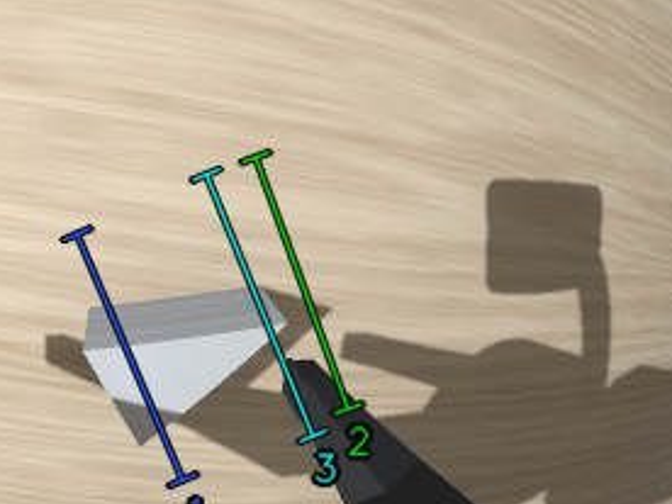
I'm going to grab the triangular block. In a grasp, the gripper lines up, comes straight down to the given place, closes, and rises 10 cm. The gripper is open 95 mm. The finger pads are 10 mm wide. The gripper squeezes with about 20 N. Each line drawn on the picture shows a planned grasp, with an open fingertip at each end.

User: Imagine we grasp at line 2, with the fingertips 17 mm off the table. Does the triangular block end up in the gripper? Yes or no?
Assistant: No
